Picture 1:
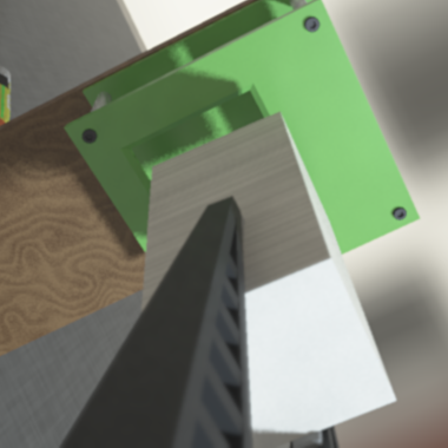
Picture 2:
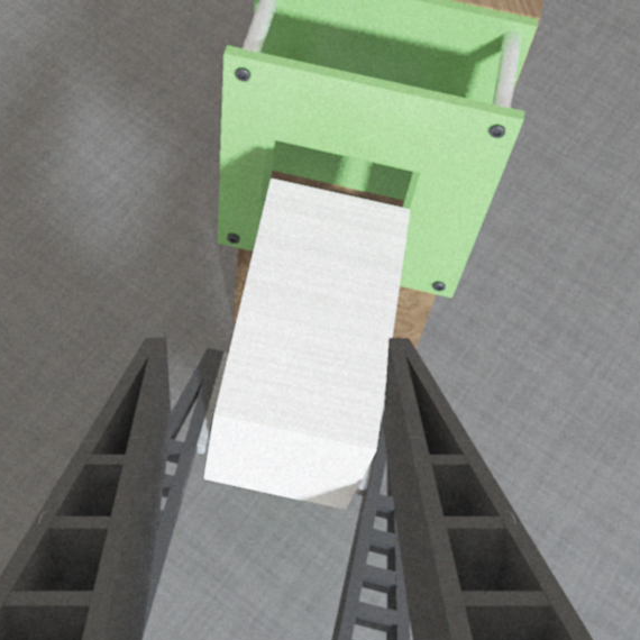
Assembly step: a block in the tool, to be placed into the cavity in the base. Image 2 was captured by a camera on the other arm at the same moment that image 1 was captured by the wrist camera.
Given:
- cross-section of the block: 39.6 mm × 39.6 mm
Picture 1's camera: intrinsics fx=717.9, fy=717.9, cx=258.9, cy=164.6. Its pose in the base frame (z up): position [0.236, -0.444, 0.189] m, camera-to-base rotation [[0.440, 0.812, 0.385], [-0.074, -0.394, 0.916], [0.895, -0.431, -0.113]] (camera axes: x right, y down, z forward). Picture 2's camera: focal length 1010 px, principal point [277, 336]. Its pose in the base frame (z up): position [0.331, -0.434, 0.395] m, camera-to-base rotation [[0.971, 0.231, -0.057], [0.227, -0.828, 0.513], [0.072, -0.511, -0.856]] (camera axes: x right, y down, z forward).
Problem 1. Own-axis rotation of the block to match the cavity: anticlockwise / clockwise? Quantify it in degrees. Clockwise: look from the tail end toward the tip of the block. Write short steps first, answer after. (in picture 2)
Across its tip, its midline runs from [263, 221] to [394, 250]
Matched to the cavity, that would run from [263, 223] to [394, 248]
So it's rolled about 3° clockwise
So: 3 degrees anticlockwise
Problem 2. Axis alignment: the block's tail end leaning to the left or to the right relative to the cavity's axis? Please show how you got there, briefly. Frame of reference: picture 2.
Tip at [328, 236]
50 mm back along its center line: [300, 381]
If it were straight, that would be at [291, 380]
The difference has a component of 9.3 px to the right
At about 3.72 px/mm, that's 9.3 / 3.72 = 2.5 mm
Its tail end leans asin(2.5 / 50) = 3° that way, so its tip points to the left
So: Right
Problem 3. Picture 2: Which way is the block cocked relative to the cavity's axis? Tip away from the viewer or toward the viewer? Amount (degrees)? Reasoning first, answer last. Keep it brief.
Tip at [328, 236]
50 mm back along its center line: [300, 381]
If it were straight, that would be at [291, 380]
The difference has a component of 0.7 px toward the viewer
At about 1.79 px/mm, that's 0.7 / 1.79 = 0.4 mm
Its tail end leans asin(0.4 / 50) = 0° that way
So: 0 degrees
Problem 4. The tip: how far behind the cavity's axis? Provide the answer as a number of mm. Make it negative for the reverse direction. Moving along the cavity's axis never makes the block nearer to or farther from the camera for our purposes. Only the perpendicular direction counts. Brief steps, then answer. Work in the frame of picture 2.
Picture 2: tip at [328, 236], cavity at [334, 204]
Picture 1: tip at [243, 194], cavity at [220, 176]
Let g be the gap along the axis, d the offset away from picture 2's camera, and s the offset to the right in picture 2
s ≈ 0.9 mm
In picture 2 it looks 9.4 mm out along the axis: 0.78 g + 0.63 d = 9.4
In picture 1 it looks 6.4 mm across the axis (right is positive): -0.93 d + 0.37 s = 6.4
Solving: g = 17.3 mm, d = -6.5 mm
So: -6.5
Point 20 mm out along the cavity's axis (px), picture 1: [222, 204]
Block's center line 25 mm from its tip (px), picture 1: [251, 239]
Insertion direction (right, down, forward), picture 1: [-0.07, -0.39, 0.92]
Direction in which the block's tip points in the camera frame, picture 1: [-0.10, -0.43, 0.90]
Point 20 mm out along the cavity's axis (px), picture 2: [320, 255]
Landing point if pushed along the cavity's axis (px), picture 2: [340, 191]
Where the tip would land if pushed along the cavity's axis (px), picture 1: [240, 171]
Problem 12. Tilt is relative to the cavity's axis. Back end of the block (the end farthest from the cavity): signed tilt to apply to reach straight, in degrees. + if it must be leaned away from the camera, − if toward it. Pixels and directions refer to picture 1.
-3°
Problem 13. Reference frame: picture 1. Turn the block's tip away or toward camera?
away
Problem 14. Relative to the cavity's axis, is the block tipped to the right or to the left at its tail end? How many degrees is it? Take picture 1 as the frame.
1 degree right
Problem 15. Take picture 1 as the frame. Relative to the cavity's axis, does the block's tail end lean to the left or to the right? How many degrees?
1 degree right
